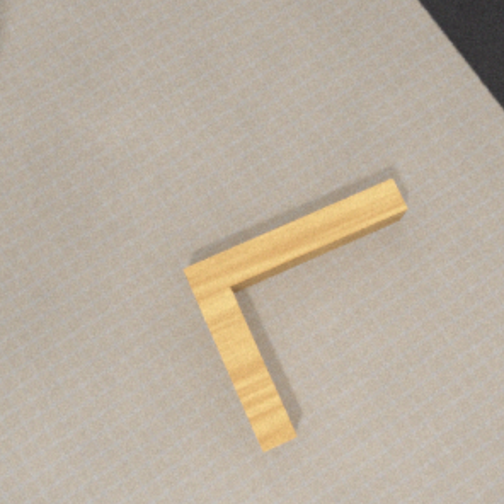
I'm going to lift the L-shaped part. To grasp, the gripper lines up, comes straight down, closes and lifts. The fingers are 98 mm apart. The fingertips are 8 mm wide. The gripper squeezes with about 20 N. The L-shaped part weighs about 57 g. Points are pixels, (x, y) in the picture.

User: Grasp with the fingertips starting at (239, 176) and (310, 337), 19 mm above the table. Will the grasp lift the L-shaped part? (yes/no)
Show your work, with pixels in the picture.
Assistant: Way in: clear.
The fingers overlap it by 5 mm from their tips.
Width at the pads: 18 mm
Once gripped, the pads press on it head-on.
Weight: about 57 g
Center of mass: (275, 293), 22 mm horizontally from the middle of where it's gripped
The pads can hold that.
Answer: yes
